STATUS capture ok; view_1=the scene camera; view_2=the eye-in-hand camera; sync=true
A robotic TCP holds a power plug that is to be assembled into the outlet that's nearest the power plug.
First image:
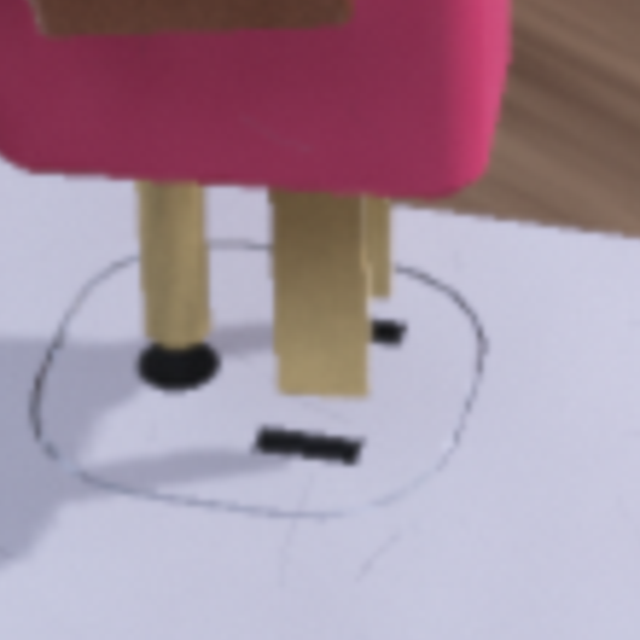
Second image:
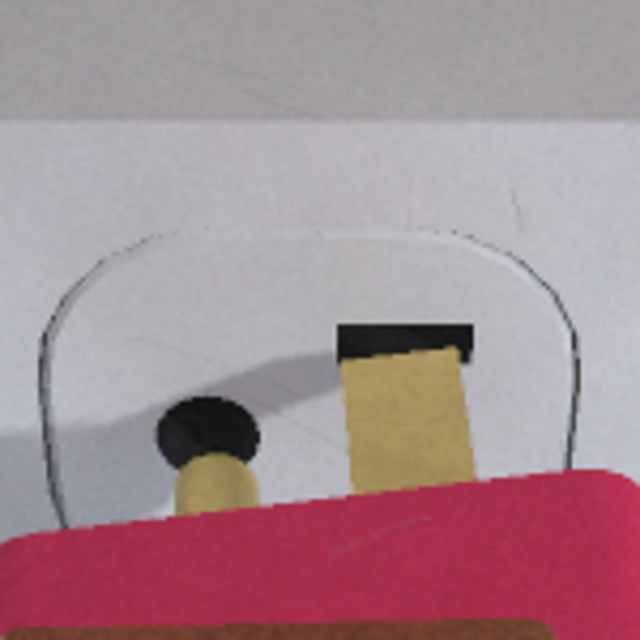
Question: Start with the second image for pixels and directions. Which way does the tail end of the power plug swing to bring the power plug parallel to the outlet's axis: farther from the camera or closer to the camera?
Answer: farther
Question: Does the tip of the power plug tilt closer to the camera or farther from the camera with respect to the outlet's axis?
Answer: farther
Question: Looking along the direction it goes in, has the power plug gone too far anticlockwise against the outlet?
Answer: Yes
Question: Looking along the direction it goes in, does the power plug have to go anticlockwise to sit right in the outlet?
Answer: No
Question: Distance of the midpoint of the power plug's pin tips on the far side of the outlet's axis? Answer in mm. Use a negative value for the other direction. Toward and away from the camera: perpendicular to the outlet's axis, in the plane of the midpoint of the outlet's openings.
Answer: -0.1
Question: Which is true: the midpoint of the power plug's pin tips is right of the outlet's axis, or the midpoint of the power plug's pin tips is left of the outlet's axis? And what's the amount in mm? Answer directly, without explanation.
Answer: right, 0.4 mm
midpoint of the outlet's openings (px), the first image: (259, 376)
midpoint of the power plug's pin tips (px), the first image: (262, 339)
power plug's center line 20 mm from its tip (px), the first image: (251, 85)
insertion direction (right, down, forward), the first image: [-0.03, 0.66, 0.75]
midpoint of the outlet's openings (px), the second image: (311, 436)
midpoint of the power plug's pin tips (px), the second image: (321, 473)
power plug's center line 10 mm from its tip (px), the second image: (328, 578)
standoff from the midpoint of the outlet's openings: 3.3 mm
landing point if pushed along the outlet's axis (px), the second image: (318, 434)
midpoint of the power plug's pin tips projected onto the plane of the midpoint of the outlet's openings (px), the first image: (265, 375)
